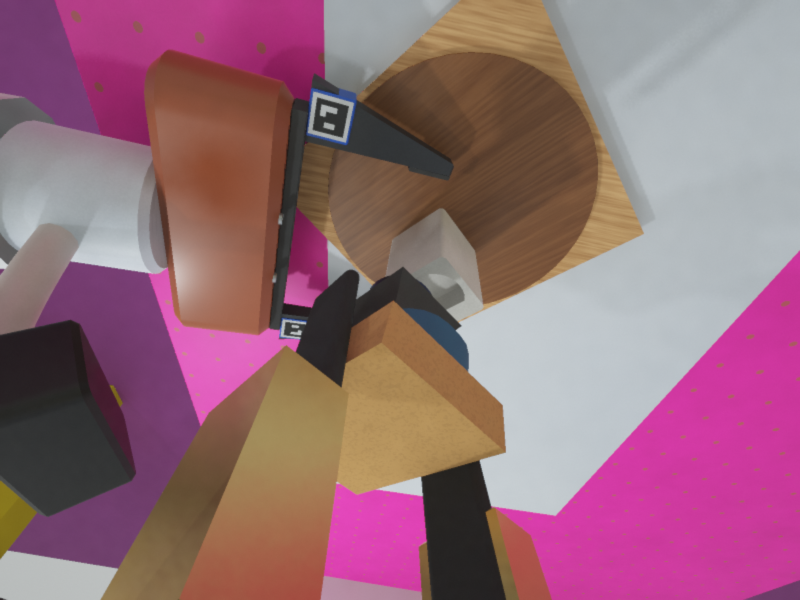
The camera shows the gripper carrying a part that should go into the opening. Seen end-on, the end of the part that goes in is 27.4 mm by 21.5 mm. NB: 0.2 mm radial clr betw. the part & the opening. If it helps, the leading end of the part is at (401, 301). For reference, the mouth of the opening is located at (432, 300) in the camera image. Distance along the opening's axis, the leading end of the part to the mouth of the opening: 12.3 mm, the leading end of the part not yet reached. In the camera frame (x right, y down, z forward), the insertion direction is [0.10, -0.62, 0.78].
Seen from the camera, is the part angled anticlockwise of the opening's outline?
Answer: Yes
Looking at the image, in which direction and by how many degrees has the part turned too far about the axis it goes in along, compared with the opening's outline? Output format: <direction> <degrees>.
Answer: counterclockwise 5
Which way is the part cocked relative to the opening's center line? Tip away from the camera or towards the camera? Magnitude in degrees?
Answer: 1° away
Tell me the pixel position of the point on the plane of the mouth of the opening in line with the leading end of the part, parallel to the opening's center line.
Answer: (403, 283)
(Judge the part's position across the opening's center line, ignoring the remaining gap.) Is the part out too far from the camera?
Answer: No
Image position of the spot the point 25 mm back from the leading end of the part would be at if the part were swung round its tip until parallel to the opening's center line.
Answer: (395, 345)
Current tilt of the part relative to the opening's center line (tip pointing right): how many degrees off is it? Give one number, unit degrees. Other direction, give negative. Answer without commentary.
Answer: 5
